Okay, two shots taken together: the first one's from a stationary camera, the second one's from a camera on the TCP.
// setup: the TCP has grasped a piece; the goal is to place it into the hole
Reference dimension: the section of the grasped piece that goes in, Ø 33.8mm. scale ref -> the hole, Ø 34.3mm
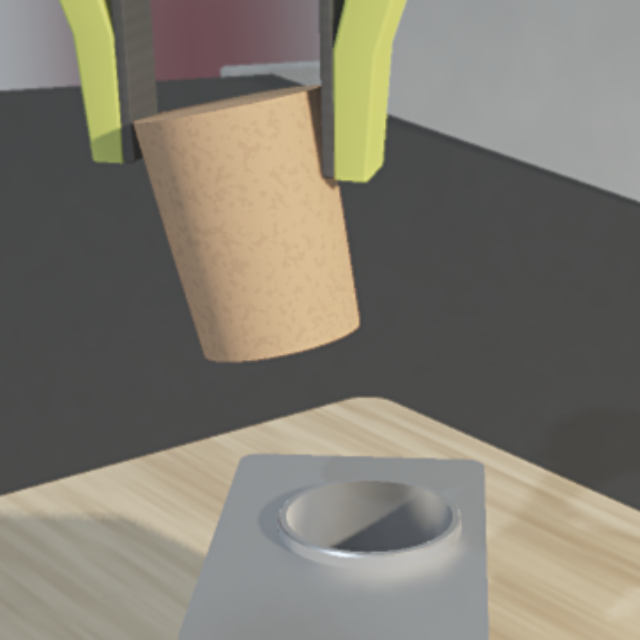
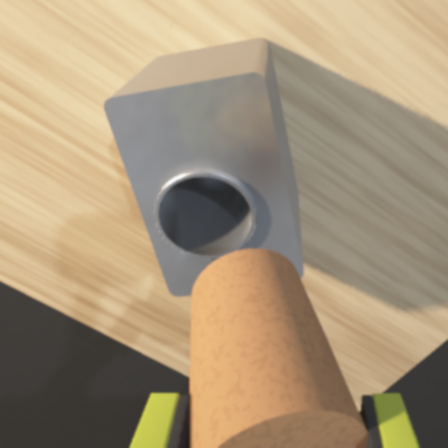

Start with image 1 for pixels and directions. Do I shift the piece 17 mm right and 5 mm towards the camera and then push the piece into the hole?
No. Tilt the piece's back end 12° right and 7° towards the camera, pivoting on its leading end. Then make that move, and push it straight in.
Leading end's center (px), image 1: [282, 338]
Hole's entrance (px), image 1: [370, 514]
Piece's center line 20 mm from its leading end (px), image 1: [259, 238]
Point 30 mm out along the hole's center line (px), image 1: [370, 378]
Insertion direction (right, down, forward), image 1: [-0.04, 0.91, 0.41]
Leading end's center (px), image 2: [246, 291]
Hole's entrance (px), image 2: [205, 217]
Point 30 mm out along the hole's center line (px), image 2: [188, 275]
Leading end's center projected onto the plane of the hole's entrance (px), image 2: [254, 217]
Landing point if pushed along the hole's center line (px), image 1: [285, 505]
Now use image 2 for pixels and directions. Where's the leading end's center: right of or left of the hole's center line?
Right
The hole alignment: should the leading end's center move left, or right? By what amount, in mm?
18 mm left
